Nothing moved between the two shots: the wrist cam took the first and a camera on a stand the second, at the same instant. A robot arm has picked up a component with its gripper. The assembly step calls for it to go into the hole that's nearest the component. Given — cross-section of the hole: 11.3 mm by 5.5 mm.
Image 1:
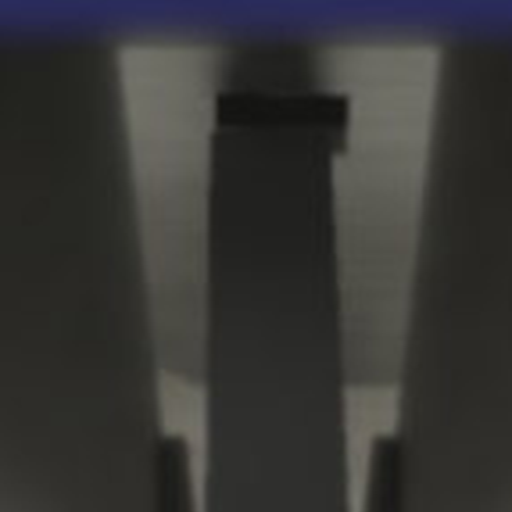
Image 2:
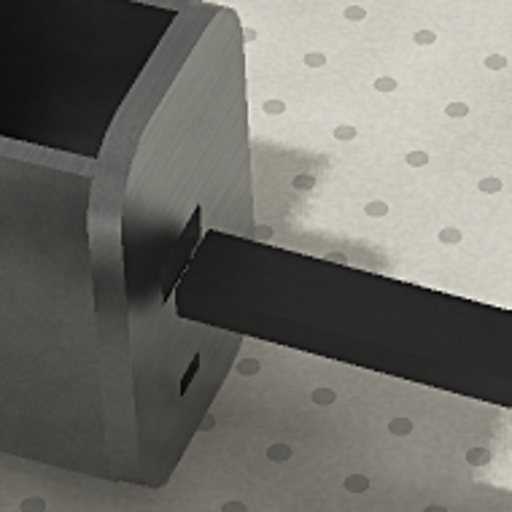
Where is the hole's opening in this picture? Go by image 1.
(280, 125)
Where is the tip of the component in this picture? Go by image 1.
(270, 151)
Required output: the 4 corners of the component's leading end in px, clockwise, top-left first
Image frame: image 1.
(209, 129), (330, 128), (329, 172), (211, 173)
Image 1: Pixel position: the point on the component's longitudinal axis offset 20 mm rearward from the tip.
(273, 313)
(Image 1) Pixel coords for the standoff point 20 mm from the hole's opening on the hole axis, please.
(280, 275)
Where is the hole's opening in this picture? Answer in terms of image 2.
(181, 253)
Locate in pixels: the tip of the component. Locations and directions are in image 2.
(191, 271)
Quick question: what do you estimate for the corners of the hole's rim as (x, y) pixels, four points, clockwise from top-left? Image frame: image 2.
(199, 204), (201, 239), (163, 303), (161, 268)
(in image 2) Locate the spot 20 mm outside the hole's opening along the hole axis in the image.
(343, 293)
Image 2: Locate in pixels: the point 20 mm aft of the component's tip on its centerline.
(353, 316)
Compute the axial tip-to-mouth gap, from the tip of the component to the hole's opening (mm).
1
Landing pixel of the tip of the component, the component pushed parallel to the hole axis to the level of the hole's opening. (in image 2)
(179, 268)
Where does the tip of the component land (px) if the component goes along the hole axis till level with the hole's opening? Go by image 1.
(270, 141)
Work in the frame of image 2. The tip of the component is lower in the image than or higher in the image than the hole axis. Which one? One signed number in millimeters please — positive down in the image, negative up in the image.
2
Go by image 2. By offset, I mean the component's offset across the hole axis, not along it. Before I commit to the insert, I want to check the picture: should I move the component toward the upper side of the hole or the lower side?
Move it toward the upper side in the picture.
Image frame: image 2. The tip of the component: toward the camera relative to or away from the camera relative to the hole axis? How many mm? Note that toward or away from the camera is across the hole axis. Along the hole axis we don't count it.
1 mm away
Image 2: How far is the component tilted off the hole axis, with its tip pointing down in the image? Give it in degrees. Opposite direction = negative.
-1
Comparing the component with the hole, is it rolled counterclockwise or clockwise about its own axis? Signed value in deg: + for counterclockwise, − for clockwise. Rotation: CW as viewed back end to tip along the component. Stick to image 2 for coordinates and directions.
1
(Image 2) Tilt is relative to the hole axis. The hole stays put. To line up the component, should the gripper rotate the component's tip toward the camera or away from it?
Rotate the tip 3° away from the camera.
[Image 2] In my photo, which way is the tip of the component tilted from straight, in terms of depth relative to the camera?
Toward the camera
